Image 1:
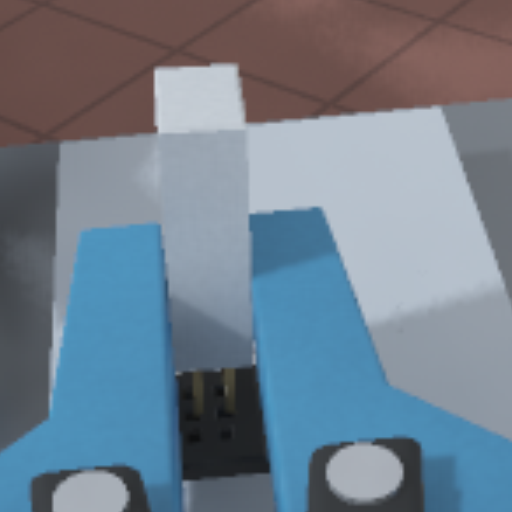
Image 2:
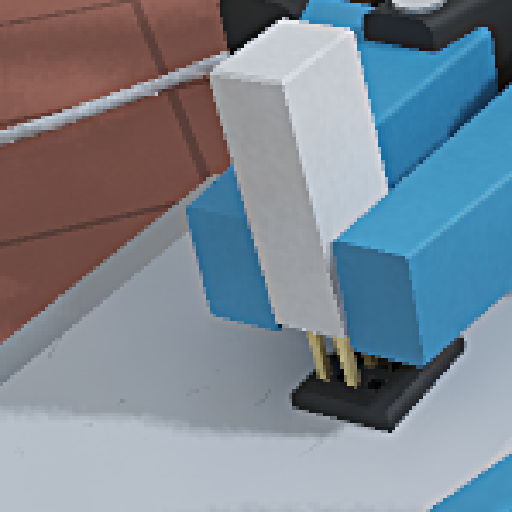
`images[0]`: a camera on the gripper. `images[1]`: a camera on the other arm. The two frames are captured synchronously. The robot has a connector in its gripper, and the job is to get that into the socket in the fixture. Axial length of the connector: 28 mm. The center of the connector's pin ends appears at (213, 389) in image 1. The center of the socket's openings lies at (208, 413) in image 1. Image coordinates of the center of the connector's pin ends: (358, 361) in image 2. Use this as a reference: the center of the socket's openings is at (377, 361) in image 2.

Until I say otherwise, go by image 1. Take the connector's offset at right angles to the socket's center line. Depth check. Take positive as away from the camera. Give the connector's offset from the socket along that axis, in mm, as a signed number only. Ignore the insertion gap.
+1.7
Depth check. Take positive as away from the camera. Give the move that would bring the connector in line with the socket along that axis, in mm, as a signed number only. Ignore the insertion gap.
-1.7
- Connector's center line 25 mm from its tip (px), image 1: (200, 128)
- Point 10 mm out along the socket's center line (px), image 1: (198, 319)
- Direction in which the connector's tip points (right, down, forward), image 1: [0.02, 0.77, 0.63]
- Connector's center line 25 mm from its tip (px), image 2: (289, 82)
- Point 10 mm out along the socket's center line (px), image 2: (358, 259)
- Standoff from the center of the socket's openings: 1.1 mm
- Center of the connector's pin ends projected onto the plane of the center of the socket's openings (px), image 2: (360, 371)
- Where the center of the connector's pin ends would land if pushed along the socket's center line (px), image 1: (214, 398)
